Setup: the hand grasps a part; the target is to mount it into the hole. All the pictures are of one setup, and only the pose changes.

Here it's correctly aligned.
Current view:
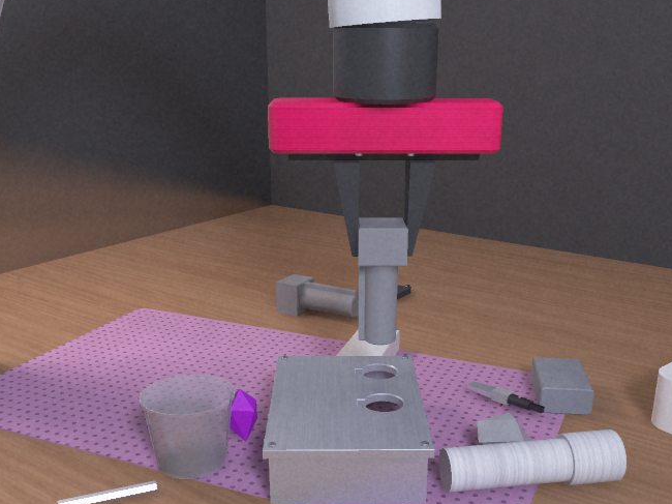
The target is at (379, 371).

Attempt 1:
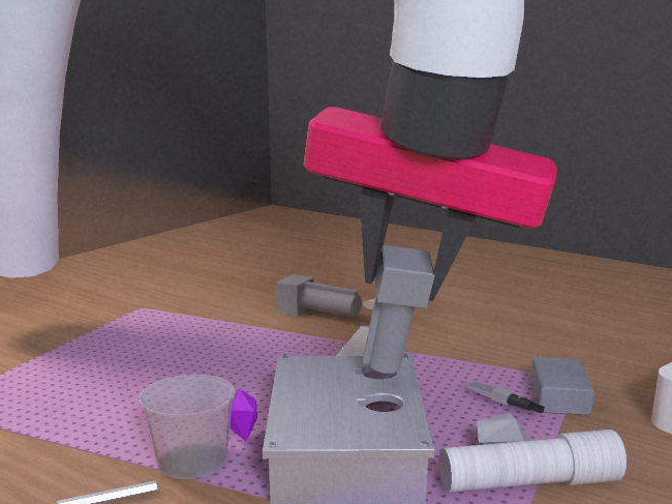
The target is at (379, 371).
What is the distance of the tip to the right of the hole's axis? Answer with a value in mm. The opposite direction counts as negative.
3.6
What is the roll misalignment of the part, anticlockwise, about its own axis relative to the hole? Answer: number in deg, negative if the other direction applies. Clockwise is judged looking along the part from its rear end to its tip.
1
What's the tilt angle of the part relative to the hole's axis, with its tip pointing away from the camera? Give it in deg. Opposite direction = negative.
12
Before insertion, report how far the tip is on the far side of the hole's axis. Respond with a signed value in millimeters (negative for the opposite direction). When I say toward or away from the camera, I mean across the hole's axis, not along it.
-12.6
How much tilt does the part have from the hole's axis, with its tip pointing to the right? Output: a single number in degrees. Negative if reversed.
-9
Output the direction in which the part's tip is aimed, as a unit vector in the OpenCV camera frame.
[-0.15, 0.83, 0.53]
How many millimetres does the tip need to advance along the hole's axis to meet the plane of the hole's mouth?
10.9 mm

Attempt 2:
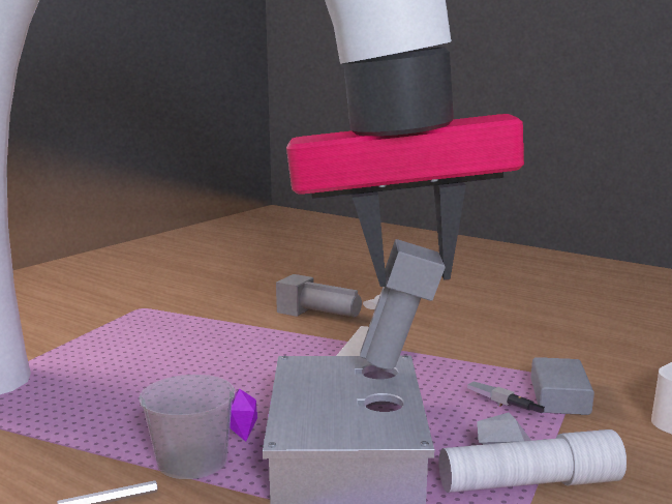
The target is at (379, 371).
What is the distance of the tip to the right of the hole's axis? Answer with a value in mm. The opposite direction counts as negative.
0.4
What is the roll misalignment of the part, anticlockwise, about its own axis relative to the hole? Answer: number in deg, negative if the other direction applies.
-1
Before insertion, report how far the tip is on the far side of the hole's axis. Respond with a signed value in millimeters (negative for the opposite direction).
-9.6
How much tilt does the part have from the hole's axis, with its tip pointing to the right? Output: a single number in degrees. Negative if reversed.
-17
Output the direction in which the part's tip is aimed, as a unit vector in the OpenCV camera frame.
[-0.30, 0.89, 0.35]
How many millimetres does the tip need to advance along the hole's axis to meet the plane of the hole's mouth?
11.6 mm

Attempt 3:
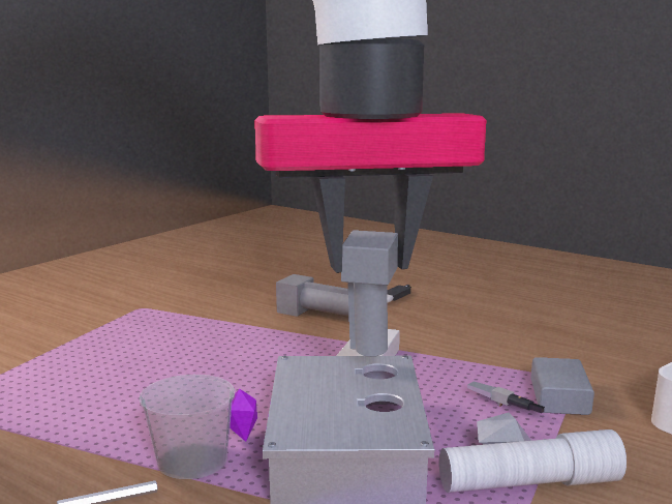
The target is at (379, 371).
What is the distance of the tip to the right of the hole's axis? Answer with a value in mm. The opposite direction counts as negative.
-5.9
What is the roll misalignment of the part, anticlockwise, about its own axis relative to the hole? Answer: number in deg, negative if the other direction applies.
-16
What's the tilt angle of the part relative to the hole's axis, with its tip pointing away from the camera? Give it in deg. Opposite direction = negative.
6
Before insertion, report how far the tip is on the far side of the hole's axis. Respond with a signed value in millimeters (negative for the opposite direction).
3.8
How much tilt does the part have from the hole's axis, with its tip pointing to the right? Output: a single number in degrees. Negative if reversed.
2
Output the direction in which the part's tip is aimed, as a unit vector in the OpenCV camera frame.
[0.03, 0.89, 0.45]
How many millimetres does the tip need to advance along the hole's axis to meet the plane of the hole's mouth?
15.6 mm

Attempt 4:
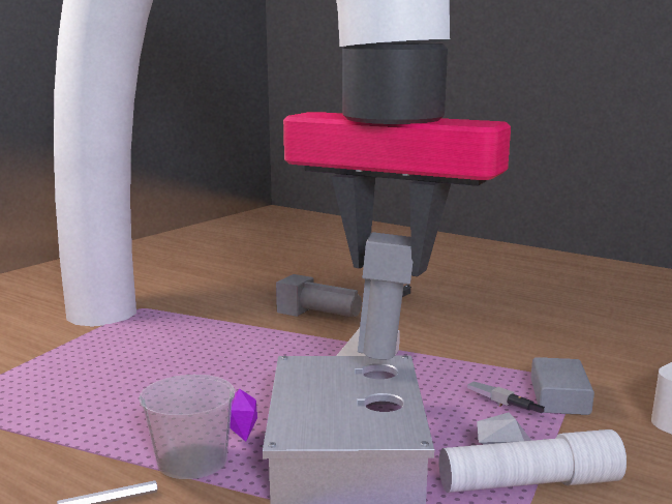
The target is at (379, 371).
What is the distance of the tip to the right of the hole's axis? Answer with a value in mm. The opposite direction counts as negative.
-0.5
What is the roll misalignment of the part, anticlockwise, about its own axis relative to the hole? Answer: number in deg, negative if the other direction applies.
-8
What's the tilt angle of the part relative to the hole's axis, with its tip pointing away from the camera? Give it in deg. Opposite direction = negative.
-2
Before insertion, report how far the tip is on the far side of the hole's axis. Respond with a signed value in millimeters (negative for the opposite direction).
-0.5
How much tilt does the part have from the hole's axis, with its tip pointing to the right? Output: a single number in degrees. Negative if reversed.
-5
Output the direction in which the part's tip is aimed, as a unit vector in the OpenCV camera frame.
[-0.09, 0.94, 0.32]
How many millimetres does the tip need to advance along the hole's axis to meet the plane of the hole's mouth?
13.6 mm

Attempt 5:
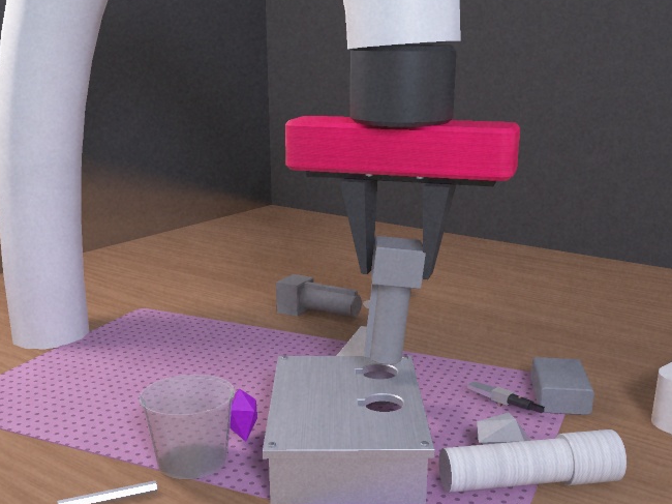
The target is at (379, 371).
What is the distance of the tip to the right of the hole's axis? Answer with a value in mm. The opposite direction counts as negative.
4.3
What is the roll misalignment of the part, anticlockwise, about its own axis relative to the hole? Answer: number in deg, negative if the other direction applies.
-1
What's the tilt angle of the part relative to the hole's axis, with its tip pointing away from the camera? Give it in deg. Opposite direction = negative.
0
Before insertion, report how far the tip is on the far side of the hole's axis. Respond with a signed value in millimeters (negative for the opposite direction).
-6.3
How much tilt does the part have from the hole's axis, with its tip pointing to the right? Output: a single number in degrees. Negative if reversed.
-5
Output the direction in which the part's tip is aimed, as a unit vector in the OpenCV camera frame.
[-0.10, 0.93, 0.34]
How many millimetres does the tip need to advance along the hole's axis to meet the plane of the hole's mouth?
12.7 mm

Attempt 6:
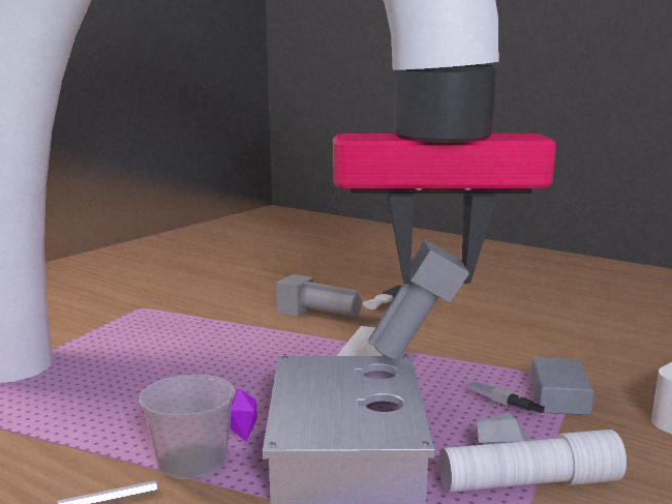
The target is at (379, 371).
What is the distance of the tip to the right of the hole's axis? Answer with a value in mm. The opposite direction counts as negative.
4.5
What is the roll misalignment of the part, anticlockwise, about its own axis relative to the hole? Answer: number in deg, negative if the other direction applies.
0
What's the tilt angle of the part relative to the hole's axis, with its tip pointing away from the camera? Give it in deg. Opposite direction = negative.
-3
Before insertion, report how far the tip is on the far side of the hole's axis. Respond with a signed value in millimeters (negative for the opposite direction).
19.7
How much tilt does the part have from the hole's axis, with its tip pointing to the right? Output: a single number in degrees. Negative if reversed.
-30
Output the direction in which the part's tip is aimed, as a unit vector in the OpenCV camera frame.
[-0.50, 0.82, 0.29]
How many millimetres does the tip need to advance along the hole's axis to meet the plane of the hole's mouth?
7.9 mm

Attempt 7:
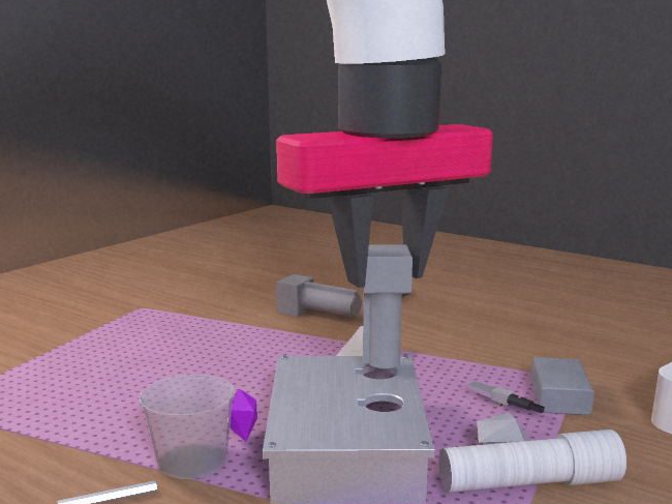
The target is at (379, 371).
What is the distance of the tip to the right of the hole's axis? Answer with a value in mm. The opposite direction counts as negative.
3.5
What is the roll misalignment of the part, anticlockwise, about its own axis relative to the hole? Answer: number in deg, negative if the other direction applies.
1
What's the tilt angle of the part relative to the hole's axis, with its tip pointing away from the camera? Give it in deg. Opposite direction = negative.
0
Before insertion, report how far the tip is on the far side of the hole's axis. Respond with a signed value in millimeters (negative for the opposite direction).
5.4
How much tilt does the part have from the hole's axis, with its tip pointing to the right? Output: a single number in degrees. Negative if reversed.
0
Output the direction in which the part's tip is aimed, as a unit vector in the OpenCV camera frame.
[0.00, 0.94, 0.35]
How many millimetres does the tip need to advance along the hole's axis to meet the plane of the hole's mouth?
4.1 mm
